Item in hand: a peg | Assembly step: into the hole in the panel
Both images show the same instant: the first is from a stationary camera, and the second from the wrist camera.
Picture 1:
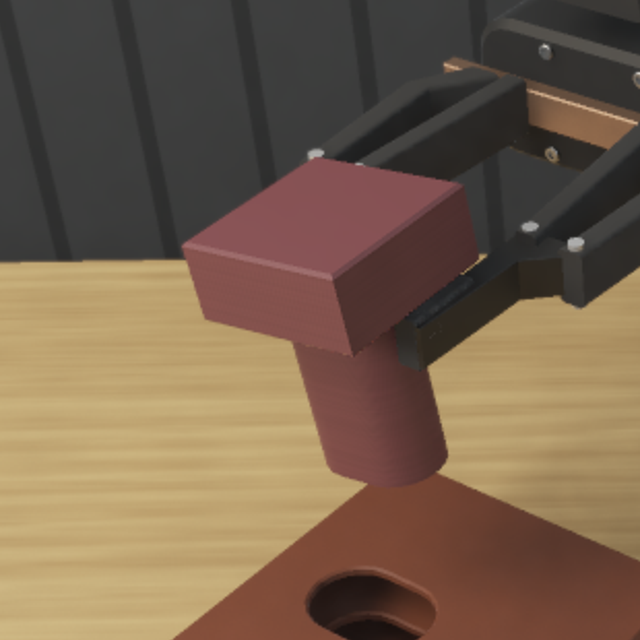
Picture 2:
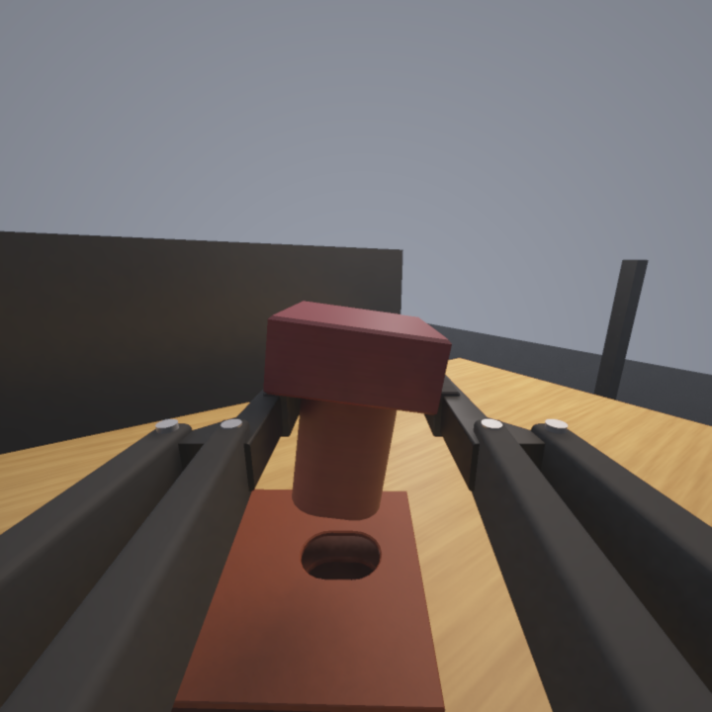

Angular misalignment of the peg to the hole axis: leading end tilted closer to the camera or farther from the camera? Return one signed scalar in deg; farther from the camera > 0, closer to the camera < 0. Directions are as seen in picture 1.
-5.3

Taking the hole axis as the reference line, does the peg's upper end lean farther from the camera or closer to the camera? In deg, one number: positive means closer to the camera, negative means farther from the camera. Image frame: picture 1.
-5.3

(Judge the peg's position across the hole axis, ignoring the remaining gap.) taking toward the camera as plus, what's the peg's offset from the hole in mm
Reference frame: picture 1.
-10 mm

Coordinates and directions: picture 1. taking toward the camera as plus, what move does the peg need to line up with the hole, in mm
+10 mm

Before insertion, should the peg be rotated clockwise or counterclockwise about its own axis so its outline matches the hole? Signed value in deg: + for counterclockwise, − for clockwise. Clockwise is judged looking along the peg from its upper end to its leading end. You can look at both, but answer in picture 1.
-1.1

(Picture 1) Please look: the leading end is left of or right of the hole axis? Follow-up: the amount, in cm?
1.0 cm right

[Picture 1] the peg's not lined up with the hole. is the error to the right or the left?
to the right

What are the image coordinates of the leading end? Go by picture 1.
(387, 456)

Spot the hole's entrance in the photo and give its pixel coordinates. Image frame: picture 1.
(371, 606)

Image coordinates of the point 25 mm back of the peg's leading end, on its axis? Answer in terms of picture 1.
(366, 380)

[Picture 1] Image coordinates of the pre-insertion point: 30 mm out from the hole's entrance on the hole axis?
(359, 525)

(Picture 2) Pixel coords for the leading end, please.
(336, 496)

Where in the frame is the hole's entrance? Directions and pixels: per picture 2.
(340, 553)

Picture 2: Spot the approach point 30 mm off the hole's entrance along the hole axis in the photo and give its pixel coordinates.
(339, 502)

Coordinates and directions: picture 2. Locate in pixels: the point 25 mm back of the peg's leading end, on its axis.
(343, 443)

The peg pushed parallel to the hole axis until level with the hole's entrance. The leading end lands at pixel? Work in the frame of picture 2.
(338, 579)

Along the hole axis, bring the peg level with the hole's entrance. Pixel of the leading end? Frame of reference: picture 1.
(403, 578)
